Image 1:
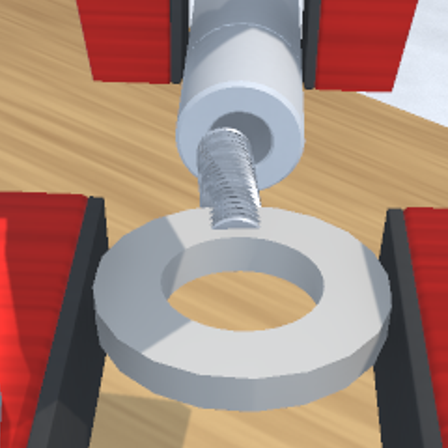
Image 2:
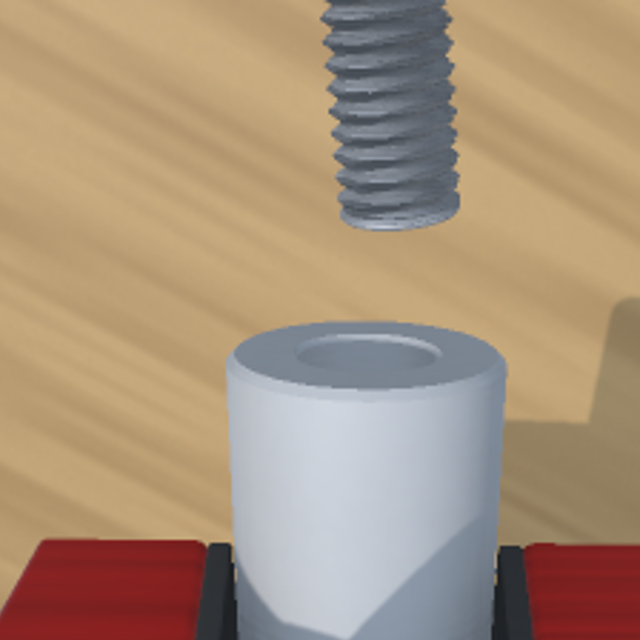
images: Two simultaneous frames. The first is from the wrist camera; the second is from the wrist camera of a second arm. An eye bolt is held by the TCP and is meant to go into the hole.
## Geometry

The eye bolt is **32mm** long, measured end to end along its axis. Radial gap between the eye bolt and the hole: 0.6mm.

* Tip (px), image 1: (224, 151)
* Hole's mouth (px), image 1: (239, 141)
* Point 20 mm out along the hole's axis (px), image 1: (233, 278)
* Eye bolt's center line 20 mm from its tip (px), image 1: (239, 281)
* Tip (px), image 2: (400, 214)
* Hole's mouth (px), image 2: (366, 352)
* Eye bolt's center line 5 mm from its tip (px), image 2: (390, 77)
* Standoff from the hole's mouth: 6.2 mm
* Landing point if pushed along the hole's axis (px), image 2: (397, 370)
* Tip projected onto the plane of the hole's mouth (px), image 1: (226, 114)

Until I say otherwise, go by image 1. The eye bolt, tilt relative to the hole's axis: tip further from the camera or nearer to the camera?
Further

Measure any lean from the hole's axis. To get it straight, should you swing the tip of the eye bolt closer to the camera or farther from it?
closer

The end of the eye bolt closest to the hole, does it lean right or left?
It leans left.

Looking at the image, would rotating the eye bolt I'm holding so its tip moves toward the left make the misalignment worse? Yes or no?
Yes

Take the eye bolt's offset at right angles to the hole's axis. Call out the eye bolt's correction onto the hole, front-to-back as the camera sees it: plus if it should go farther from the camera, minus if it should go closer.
+2.8 mm
